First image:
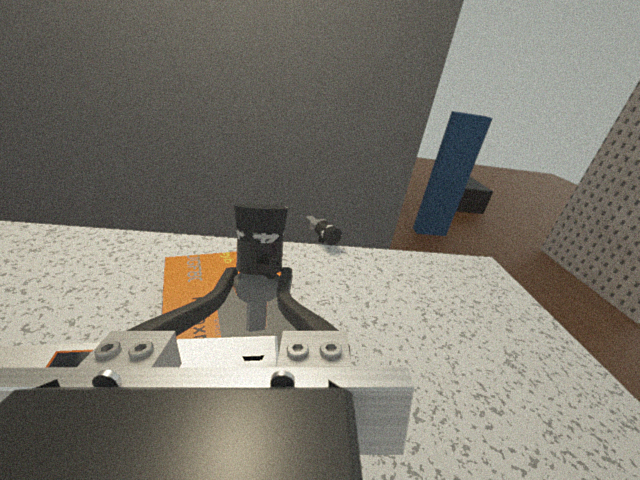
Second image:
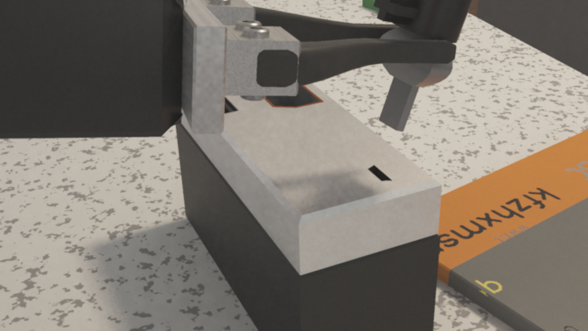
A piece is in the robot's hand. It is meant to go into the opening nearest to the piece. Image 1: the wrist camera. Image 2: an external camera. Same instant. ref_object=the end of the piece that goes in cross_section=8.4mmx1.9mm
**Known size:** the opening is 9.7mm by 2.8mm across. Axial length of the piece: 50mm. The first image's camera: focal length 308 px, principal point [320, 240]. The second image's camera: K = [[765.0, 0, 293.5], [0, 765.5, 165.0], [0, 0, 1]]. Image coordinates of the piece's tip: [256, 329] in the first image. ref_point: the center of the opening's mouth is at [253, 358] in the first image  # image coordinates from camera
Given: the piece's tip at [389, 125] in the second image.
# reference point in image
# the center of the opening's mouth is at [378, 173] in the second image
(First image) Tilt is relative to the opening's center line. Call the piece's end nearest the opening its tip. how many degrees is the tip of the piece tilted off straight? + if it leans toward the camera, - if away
+20°
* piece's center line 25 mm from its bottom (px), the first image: [259, 270]
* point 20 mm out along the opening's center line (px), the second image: [380, 106]
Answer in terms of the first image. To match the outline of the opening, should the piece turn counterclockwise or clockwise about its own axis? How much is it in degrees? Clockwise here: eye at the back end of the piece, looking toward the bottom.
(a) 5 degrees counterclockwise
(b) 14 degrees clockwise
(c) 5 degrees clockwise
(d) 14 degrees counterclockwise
b
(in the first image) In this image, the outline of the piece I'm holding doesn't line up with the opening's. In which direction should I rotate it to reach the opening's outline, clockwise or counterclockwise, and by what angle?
Clockwise, 14°.
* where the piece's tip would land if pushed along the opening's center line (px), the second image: [387, 173]
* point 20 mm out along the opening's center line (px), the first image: [255, 324]
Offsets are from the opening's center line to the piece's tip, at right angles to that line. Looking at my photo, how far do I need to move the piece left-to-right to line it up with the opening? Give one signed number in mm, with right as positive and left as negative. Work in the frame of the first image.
-1 mm
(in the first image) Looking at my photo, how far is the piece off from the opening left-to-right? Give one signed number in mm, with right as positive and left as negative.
+1 mm
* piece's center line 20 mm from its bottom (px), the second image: [415, 52]
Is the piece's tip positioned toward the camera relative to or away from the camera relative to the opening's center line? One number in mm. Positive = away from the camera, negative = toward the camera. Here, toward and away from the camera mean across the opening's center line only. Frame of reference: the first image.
2
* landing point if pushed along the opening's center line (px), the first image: [255, 353]
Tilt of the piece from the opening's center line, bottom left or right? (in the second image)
left
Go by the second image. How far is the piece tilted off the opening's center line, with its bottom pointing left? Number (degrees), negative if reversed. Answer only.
17
